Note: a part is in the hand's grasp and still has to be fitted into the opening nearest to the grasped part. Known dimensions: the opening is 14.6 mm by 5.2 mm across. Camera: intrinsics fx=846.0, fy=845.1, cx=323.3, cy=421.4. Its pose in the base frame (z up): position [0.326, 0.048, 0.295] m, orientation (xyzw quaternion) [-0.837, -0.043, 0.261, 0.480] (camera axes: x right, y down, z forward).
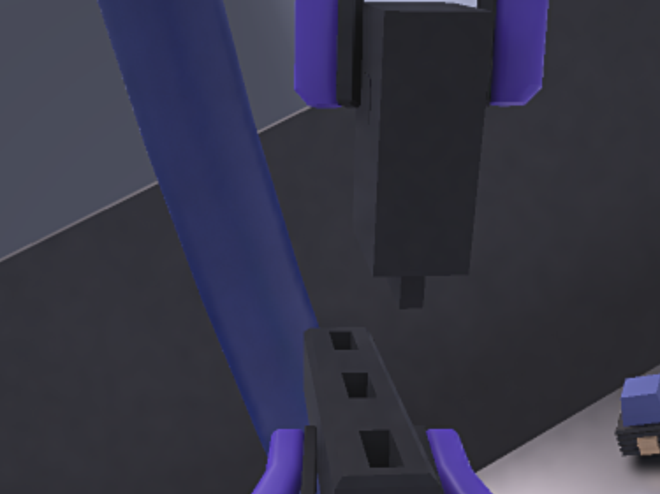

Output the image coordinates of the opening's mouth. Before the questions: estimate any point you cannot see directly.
[380, 447]
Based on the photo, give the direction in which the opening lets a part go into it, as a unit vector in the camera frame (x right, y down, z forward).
[0.00, 0.93, 0.37]
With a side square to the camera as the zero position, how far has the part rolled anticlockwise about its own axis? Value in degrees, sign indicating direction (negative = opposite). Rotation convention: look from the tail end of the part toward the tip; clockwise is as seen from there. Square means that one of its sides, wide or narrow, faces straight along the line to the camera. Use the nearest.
+11.1
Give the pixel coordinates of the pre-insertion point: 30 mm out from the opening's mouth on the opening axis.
[385, 256]
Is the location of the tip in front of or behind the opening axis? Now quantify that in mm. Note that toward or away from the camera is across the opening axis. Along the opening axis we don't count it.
Behind, 4 mm
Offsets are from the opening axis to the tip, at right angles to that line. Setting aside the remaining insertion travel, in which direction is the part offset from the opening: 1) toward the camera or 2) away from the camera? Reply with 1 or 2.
2
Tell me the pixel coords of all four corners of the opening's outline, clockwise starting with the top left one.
[358, 430], [390, 429], [404, 466], [369, 468]
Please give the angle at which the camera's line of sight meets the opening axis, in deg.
66.4°
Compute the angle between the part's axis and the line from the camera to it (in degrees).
69.9°
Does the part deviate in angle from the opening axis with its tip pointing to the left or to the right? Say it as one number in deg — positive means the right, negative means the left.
-1.3
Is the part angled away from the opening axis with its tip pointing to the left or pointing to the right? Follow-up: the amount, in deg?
Left, 1.3°
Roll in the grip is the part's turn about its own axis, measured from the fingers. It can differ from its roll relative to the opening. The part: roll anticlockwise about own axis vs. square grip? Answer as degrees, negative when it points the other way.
+19.9
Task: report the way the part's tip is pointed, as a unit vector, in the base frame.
[-0.40, -0.10, -0.91]
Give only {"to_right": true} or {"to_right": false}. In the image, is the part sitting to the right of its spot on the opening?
{"to_right": true}
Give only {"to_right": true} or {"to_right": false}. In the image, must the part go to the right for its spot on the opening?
{"to_right": false}
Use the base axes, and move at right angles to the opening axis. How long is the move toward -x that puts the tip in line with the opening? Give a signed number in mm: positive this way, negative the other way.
+1
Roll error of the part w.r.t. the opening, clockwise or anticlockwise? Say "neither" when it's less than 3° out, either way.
neither
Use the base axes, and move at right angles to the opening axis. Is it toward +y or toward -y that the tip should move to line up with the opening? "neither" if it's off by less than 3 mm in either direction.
-y
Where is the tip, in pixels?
[403, 294]
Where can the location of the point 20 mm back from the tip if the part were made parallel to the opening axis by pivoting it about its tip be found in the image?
[408, 154]
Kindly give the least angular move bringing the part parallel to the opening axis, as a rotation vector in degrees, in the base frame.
[-6, -3, 3]
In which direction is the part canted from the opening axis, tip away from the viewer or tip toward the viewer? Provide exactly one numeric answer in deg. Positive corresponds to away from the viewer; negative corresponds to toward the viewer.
+6.9
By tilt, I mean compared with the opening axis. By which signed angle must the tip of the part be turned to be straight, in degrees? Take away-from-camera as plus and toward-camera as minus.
-6.9°
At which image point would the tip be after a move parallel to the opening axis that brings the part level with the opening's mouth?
[398, 439]
